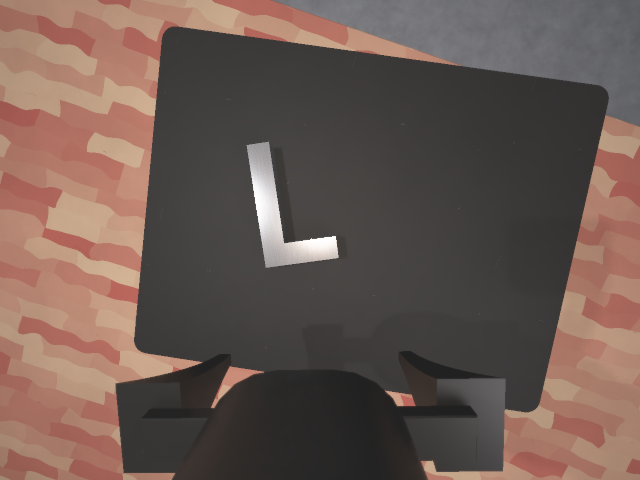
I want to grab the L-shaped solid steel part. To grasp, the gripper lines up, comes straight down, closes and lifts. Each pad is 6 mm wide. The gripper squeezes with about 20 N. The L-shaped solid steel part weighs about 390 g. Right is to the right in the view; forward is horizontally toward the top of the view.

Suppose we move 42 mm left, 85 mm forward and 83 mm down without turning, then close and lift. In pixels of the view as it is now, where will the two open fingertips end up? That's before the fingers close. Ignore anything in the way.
(216, 218) and (326, 215)

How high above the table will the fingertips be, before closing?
5 mm

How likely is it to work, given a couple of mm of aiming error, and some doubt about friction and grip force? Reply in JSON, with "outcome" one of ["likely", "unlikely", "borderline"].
{"outcome": "likely"}

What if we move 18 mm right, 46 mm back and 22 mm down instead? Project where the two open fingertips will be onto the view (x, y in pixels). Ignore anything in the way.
(270, 404) and (415, 403)

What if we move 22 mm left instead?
(195, 358) and (362, 355)

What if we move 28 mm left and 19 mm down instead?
(201, 343) and (349, 340)

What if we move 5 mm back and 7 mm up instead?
(226, 373) and (402, 370)
